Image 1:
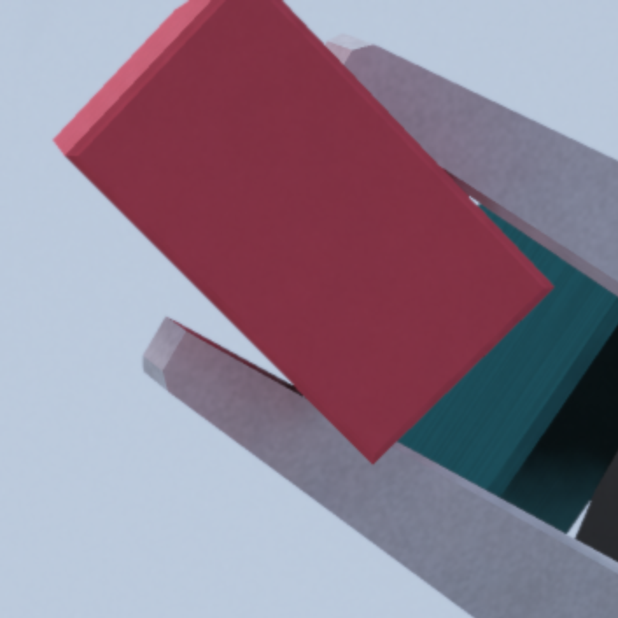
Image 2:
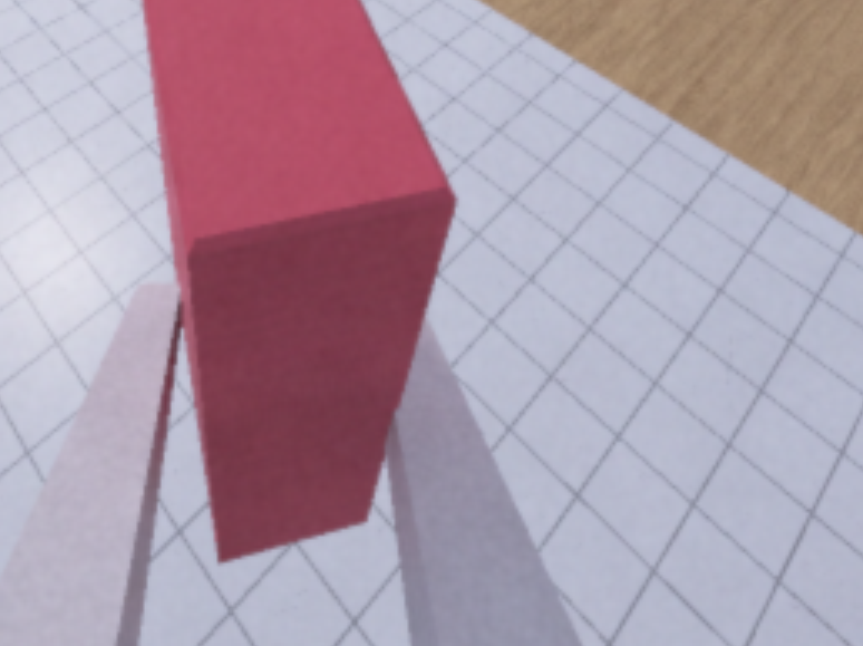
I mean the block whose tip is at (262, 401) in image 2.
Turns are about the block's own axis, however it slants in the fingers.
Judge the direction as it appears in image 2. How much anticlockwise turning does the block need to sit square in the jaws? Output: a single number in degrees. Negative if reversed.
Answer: -14
